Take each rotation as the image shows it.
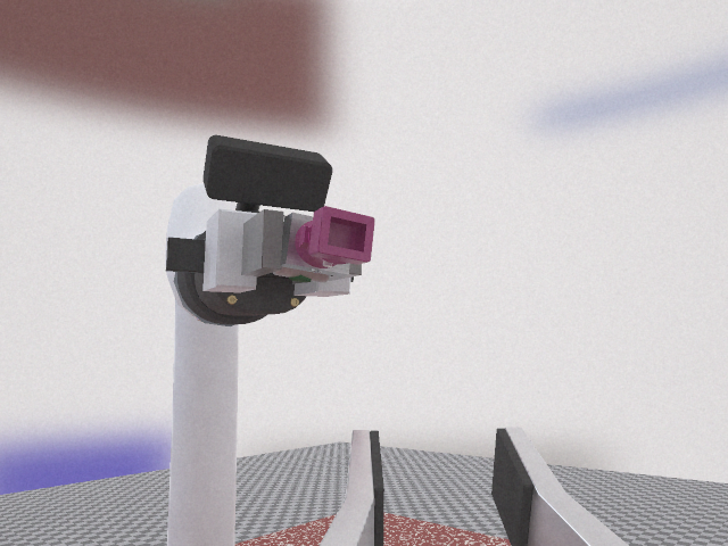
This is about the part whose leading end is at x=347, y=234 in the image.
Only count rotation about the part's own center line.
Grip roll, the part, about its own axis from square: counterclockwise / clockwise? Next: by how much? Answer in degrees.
5.7° clockwise
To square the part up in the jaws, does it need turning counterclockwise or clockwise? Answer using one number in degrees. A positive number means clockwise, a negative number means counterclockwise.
-5.7
